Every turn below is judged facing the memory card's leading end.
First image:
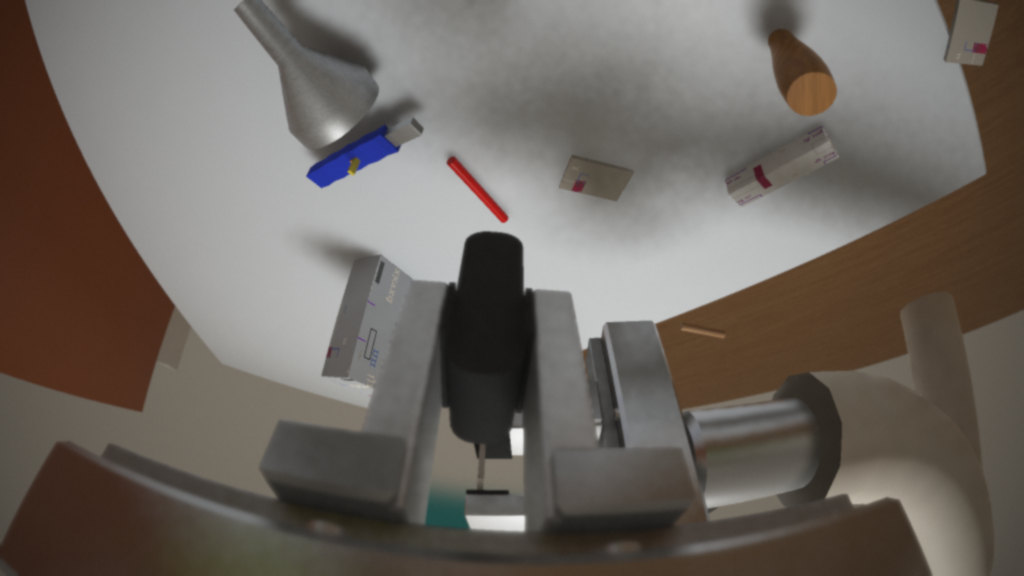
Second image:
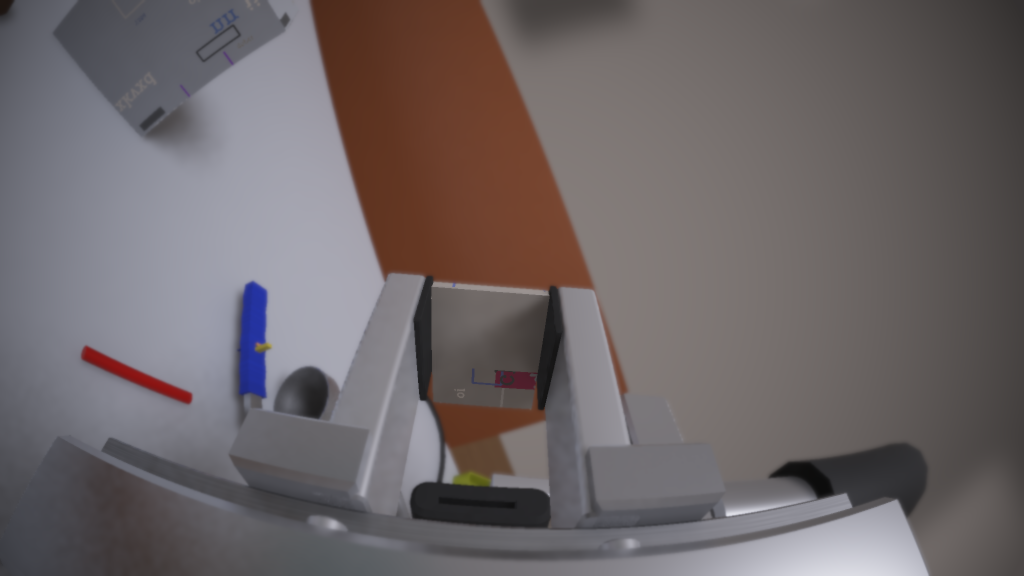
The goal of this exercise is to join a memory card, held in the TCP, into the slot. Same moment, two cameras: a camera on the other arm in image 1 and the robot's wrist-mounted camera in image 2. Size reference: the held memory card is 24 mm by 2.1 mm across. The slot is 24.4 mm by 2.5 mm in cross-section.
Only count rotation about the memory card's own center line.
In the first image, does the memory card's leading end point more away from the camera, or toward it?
Toward
